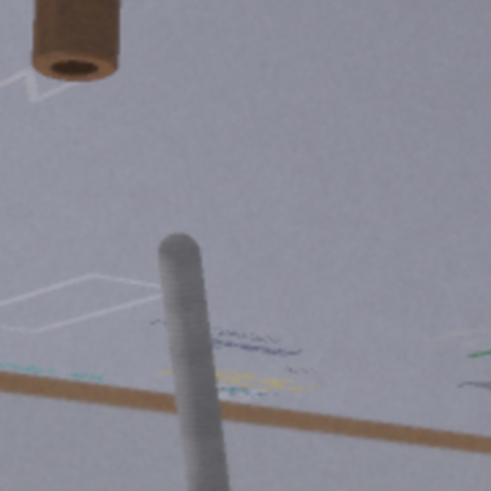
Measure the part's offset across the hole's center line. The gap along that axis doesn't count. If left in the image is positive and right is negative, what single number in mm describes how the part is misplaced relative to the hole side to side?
-10.5 mm
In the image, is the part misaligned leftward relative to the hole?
No
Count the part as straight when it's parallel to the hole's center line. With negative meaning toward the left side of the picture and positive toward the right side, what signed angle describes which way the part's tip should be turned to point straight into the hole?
+8.9°
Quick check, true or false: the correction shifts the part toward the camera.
True
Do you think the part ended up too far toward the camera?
No
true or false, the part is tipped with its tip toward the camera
true
